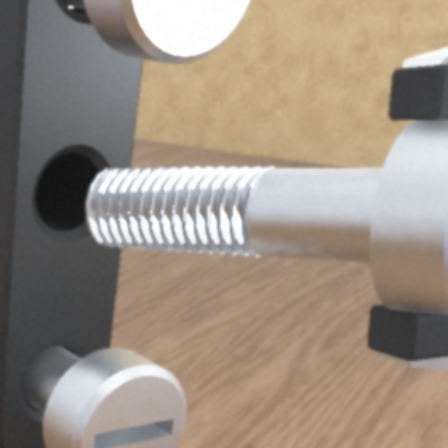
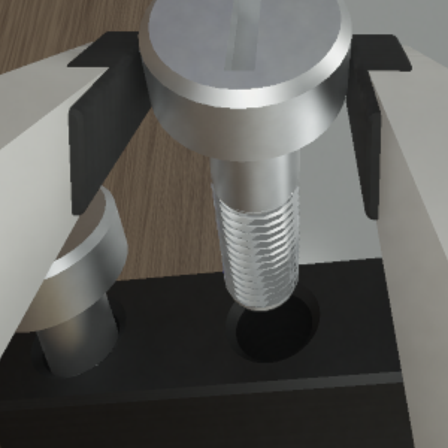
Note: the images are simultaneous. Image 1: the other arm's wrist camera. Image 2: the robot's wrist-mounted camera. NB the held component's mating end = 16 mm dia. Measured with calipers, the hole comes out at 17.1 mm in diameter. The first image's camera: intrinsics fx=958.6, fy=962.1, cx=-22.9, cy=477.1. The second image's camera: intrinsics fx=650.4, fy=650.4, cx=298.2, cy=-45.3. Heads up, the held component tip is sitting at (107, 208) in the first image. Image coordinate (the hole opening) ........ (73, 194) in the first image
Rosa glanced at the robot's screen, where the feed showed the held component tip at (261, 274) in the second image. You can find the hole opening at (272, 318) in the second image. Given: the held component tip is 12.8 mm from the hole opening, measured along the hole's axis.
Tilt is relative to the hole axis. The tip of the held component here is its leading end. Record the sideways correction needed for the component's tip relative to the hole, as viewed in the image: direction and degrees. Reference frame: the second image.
Right, 4°

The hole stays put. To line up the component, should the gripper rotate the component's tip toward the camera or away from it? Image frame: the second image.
Rotate the tip 20° toward the camera.

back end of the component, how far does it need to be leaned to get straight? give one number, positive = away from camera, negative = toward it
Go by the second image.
+20°
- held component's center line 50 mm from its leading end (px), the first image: (337, 215)
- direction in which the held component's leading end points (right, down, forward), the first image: [-0.71, -0.21, 0.67]
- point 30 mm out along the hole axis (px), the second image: (248, 208)
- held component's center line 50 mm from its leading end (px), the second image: (252, 127)
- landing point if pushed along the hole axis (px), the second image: (271, 319)
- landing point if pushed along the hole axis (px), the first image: (74, 195)

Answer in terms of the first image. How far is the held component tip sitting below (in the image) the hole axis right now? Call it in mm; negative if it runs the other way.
0
